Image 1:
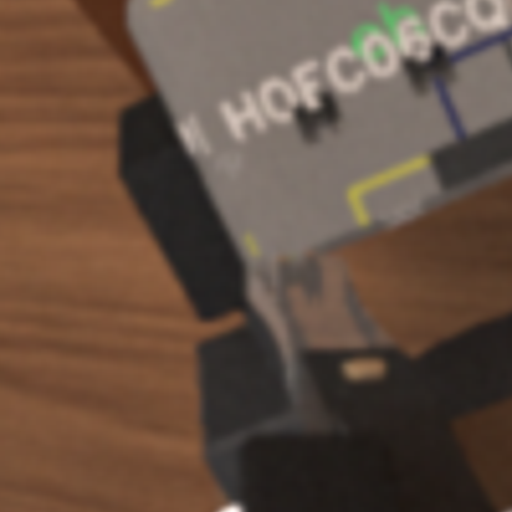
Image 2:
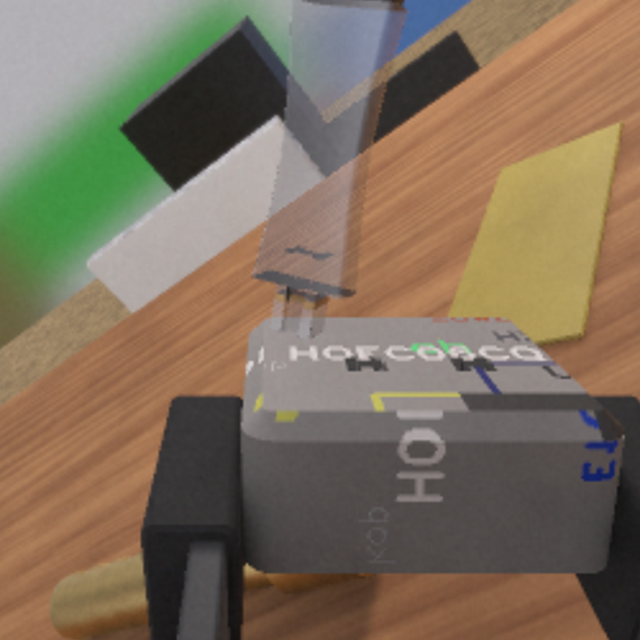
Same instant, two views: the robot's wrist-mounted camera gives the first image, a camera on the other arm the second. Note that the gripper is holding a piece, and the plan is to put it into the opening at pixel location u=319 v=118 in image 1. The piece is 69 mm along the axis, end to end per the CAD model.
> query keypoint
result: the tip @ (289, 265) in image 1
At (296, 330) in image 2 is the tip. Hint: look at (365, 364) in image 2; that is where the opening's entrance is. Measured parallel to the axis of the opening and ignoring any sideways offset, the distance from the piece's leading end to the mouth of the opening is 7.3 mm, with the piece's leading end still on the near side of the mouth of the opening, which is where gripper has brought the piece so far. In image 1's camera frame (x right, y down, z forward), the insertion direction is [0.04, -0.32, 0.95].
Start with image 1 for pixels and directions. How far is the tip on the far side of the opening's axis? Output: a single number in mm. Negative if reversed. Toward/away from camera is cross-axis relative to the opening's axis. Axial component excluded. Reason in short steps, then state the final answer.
Image 1: tip at (289, 265), opening at (319, 118)
Image 2: tip at (296, 330), opening at (365, 364)
Let g be the gap along the axis, d the offset away from image 1's camera, and s the offset to the right in image 1
s ≈ -4.7 mm
In image 1 it looks 13.4 mm out along the axis: 0.27 g + 0.96 d + 0.06 s = 13.4
In image 2 it looks 2.7 mm out along the axis: 0.93 g - 0.35 d - 0.06 s = 2.7
Solving: g = 7.2 mm, d = 12.2 mm
=> 12.2
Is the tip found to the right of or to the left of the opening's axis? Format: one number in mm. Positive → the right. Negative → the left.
-4.7
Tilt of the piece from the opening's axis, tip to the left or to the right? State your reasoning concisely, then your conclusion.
Tip at (289, 265)
30 mm back along its center line: (352, 384)
If it were straight, that would be at (301, 407)
The difference has a component of 53.2 px to the right
At about 13.13 px/mm, that's 53.2 / 13.13 = 4.1 mm
Its tail end leans asin(4.1 / 30) = 8° that way, so its tip points to the left
=> Left
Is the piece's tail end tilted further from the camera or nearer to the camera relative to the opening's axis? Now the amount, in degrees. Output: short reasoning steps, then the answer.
Tip at (289, 265)
30 mm back along its center line: (352, 384)
If it were straight, that would be at (301, 407)
The difference has a component of 15.8 px nearer to the camera
At about 11.82 px/mm, that's 15.8 / 11.82 = 1.3 mm
Its tail end leans asin(1.3 / 30) = 2° that way, so its tip points further from the camera
=> Nearer, 2 degrees
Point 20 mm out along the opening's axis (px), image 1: (330, 181)
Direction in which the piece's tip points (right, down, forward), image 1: [-0.09, -0.26, 0.96]
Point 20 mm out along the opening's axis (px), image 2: (372, 181)
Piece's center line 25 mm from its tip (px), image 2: (341, 53)
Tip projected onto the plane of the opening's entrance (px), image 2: (296, 403)
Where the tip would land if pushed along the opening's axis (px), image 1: (287, 238)
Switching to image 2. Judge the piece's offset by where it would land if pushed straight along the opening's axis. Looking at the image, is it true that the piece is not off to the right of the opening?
Yes
